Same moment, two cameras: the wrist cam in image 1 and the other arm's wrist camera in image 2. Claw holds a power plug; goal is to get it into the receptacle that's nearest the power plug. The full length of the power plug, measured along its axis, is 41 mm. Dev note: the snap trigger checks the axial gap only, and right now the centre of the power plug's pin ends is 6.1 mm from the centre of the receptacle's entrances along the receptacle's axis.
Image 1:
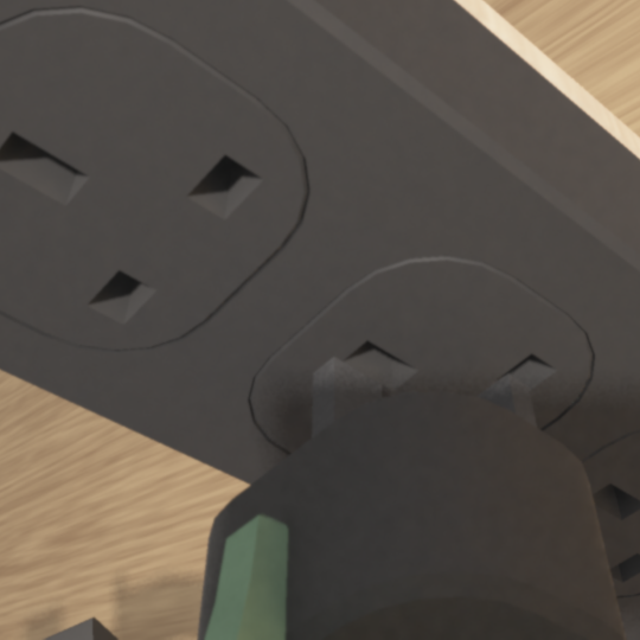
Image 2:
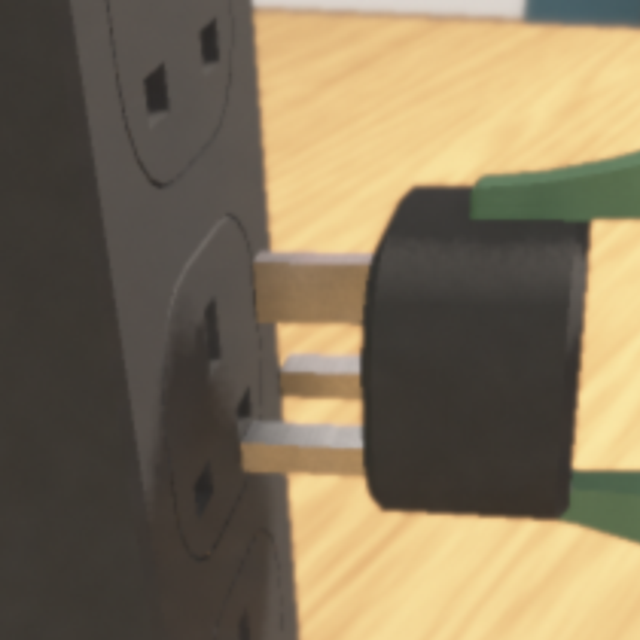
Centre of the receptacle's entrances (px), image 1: (421, 389)
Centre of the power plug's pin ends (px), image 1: (390, 401)
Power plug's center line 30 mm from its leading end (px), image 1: (402, 609)
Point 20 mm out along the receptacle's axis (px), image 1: (431, 509)
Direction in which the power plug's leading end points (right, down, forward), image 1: [-0.06, -0.66, 0.75]
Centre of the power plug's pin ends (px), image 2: (259, 342)
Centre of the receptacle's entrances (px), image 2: (218, 387)
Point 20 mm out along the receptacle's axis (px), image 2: (364, 392)
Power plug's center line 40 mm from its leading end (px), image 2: (572, 350)
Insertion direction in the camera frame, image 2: [-0.97, -0.08, 0.25]
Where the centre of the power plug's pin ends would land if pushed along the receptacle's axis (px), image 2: (214, 341)
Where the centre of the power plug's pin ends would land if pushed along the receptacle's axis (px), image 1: (388, 367)

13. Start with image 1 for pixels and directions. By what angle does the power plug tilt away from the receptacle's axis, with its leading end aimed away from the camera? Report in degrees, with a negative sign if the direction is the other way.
0

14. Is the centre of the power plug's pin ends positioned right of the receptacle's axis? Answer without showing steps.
No

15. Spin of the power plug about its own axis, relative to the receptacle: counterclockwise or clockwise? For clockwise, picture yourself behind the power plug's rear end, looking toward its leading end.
Clockwise

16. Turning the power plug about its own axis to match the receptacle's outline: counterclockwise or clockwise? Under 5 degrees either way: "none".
none

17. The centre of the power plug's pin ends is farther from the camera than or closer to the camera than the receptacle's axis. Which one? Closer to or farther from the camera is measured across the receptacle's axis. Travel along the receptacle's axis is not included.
Closer

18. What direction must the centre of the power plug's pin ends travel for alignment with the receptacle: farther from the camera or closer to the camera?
Farther
